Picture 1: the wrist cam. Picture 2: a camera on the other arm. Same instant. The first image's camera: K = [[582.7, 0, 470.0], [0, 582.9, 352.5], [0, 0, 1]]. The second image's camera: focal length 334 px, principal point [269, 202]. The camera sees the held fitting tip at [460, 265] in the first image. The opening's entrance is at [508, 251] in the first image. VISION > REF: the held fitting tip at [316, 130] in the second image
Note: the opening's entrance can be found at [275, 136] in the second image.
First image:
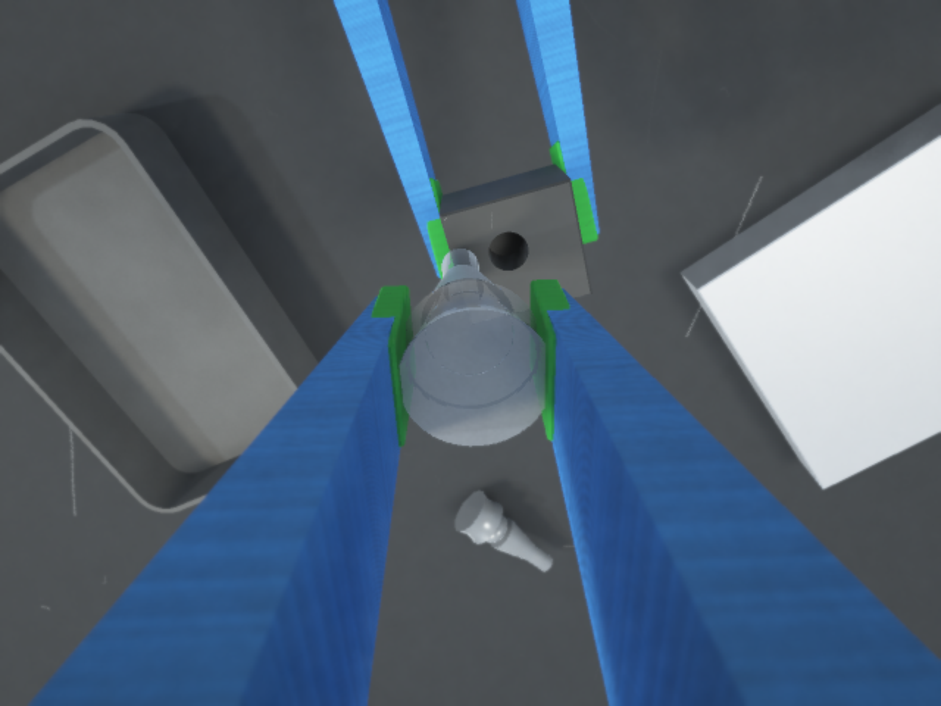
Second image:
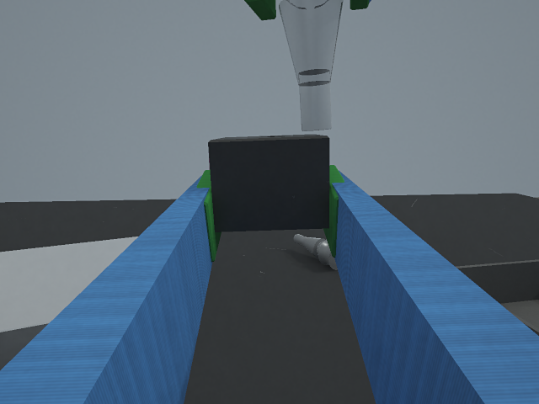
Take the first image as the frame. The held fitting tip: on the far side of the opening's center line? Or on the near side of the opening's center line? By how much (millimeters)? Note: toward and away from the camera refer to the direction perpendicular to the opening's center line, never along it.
Far side, 1 mm

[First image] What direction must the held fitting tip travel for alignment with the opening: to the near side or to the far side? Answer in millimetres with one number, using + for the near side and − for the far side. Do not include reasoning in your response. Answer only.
+1

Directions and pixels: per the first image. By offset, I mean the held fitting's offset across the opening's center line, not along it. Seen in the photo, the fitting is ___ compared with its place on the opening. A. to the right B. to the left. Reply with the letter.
B

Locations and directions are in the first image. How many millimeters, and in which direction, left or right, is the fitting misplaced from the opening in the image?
12 mm, left

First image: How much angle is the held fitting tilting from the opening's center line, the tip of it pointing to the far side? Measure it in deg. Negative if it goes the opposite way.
-1.4

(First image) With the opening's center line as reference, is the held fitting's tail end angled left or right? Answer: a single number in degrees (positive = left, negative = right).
-2.4

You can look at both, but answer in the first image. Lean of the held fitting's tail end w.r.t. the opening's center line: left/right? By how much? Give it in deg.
Right, 2.4°

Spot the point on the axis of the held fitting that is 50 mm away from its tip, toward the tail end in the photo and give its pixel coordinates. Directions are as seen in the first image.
[474, 366]

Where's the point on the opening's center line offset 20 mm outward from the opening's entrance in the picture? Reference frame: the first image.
[515, 279]

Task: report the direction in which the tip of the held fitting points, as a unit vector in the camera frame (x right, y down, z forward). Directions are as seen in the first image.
[-0.06, -0.45, 0.89]

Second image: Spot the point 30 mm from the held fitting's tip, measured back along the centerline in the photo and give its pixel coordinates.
[311, 15]

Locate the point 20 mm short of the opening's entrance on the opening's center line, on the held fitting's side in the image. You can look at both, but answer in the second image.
[273, 61]

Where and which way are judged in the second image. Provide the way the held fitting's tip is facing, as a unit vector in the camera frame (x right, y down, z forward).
[0.07, 0.98, 0.18]

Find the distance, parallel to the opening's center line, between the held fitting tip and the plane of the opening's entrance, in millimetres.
1 mm

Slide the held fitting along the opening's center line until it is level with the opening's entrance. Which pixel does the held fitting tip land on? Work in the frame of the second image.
[316, 135]

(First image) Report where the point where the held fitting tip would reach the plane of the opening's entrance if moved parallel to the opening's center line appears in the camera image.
[460, 264]
